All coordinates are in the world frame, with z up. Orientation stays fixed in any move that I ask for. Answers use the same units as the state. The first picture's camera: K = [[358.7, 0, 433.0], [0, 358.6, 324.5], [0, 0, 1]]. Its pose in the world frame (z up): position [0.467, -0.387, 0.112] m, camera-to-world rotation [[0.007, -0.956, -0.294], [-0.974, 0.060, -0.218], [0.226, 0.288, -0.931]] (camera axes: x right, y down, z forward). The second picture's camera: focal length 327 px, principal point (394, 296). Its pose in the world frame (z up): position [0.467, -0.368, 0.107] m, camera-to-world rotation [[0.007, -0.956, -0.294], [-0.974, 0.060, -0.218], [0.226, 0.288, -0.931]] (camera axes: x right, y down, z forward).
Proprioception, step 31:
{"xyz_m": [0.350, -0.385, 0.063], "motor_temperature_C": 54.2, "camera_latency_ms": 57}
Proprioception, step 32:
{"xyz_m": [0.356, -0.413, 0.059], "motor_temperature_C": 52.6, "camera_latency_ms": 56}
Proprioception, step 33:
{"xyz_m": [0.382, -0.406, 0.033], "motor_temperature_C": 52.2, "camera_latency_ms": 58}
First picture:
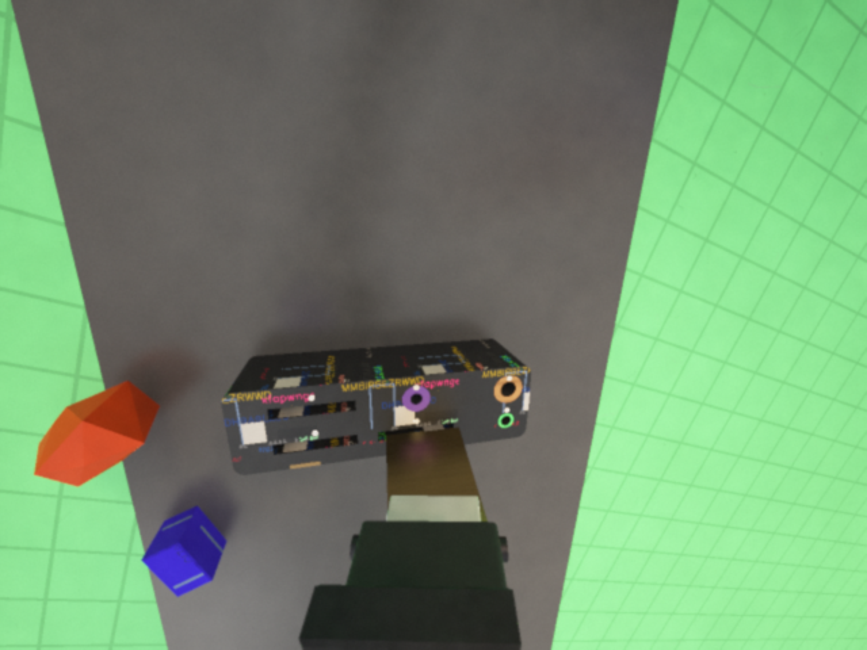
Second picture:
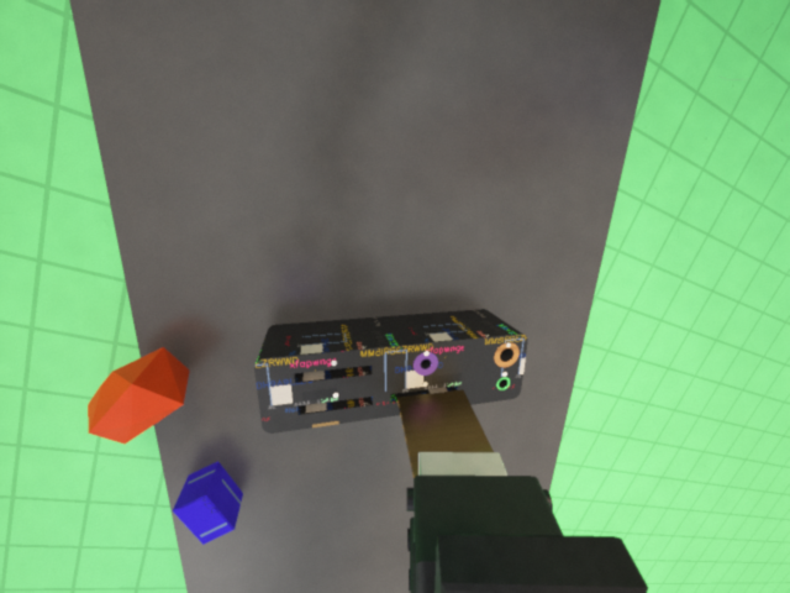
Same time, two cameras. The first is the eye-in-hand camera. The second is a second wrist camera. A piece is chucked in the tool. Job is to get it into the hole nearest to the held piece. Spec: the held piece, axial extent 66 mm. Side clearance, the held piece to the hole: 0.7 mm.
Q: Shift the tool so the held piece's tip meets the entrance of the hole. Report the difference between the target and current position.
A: [0.000, 0.002, -0.002]
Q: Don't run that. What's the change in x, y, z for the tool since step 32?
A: [0.026, 0.007, -0.026]
